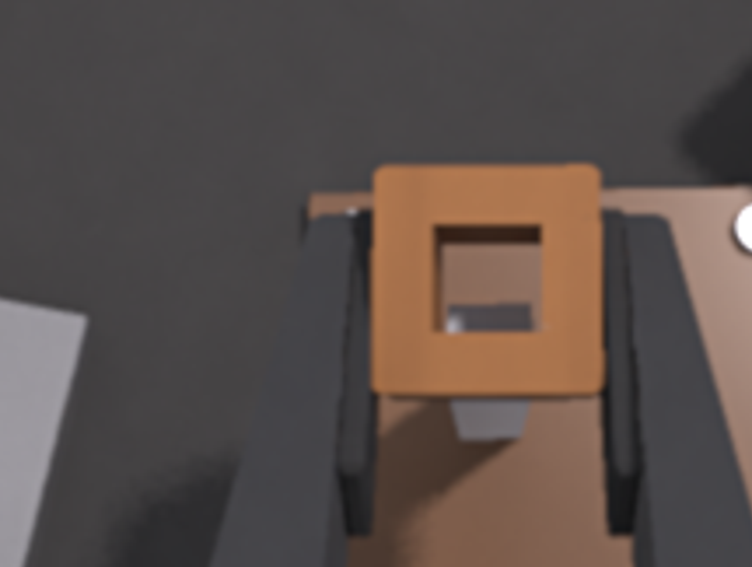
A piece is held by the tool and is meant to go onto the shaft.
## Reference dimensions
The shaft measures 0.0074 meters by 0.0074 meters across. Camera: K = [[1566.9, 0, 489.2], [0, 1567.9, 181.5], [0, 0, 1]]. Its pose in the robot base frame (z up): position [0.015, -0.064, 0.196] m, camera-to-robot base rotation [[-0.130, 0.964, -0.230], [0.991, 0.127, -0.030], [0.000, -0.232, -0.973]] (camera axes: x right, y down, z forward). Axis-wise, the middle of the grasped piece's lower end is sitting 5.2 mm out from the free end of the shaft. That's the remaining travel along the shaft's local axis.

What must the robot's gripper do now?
Tilt the piece's back end 3° up in the image, pivoting on its lower end. Move the piece 4 mm down in the image. Then slide it straight on.
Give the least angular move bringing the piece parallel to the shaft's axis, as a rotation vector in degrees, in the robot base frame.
[-1, -3, 0]
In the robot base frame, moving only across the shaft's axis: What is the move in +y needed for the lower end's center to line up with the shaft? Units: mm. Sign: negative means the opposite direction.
0
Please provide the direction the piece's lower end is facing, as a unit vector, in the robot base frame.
[-0.06, 0.03, -1.00]
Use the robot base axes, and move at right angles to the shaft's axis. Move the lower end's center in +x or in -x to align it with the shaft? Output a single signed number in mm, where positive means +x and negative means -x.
+4
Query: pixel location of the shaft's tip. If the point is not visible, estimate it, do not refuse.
(490,346)
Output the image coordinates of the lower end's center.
(491,294)
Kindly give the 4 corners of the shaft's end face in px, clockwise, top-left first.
(447,304), (532,303), (534,388), (447,389)
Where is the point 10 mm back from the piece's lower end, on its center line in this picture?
(487,280)
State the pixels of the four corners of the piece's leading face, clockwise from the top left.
(388,192), (594,191), (597,399), (386,400)
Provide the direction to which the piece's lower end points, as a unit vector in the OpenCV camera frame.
[0.03, 0.18, 0.98]
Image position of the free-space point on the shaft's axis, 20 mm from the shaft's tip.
(490,310)
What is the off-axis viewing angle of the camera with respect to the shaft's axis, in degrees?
7°
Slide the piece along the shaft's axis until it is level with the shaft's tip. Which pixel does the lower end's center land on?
(491,304)
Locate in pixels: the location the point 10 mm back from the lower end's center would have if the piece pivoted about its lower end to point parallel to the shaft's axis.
(491,273)
